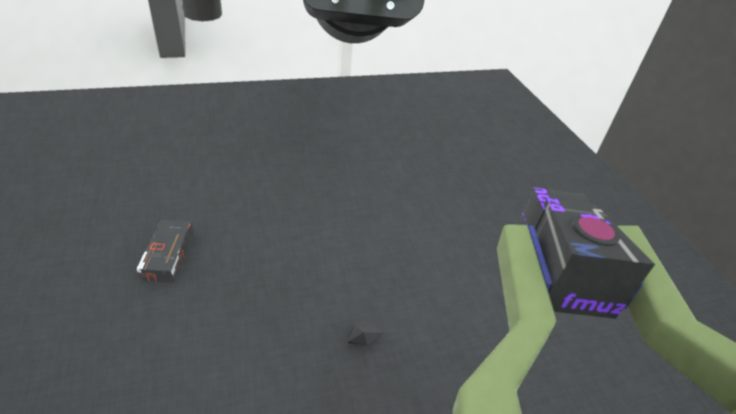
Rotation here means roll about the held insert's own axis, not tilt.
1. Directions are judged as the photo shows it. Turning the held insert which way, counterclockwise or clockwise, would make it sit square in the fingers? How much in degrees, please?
counterclockwise, 9°
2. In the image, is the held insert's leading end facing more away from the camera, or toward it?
away
